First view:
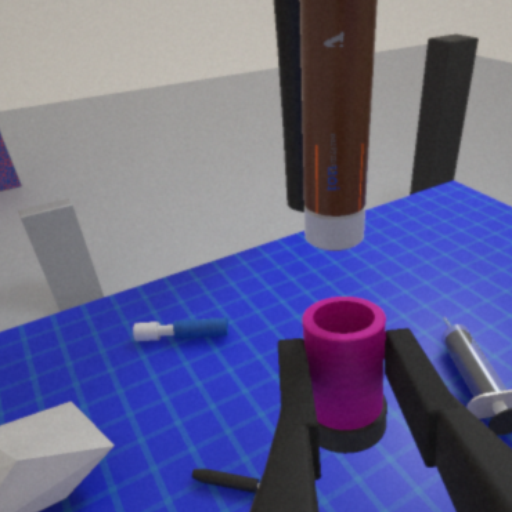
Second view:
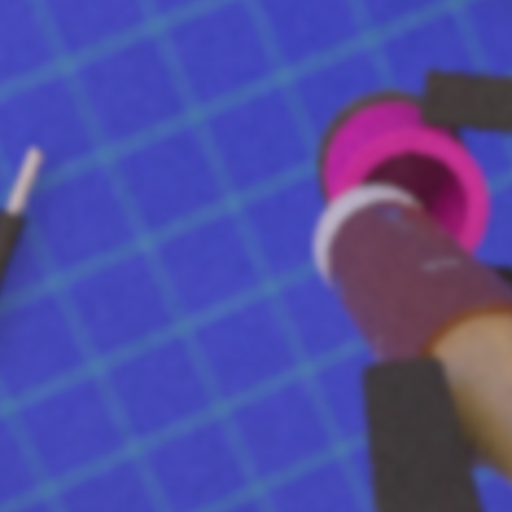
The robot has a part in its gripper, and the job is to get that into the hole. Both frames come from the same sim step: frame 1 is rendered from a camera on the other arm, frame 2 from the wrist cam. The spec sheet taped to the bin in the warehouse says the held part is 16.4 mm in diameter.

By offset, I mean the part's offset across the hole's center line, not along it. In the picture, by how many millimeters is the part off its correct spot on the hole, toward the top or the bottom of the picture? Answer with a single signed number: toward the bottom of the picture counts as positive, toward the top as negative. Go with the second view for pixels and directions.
+0.6 mm
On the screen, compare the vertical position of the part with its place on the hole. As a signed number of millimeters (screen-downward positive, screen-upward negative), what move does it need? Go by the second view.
-0.6 mm
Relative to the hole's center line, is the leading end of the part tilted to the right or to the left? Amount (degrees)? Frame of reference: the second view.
Left, 6°
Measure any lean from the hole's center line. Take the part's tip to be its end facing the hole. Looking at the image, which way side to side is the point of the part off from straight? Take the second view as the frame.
Left
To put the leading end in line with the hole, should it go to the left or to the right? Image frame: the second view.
Right
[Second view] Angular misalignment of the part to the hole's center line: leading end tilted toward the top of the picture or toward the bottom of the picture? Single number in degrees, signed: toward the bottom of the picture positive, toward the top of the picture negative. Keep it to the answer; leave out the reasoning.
1
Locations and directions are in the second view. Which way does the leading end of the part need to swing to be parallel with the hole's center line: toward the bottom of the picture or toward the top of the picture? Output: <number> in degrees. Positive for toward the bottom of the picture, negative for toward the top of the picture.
-1
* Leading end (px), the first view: [334, 238]
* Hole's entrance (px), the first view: [343, 316]
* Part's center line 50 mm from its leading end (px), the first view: [337, 36]
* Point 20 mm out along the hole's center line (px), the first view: [342, 252]
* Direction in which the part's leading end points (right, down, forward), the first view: [0.01, 0.82, 0.57]
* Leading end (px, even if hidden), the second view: [372, 243]
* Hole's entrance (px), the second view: [411, 208]
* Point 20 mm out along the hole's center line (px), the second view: [424, 236]
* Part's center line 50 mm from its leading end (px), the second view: [451, 336]
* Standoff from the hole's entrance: 21.3 mm
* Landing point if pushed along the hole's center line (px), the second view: [363, 213]
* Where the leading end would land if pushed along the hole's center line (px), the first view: [335, 303]
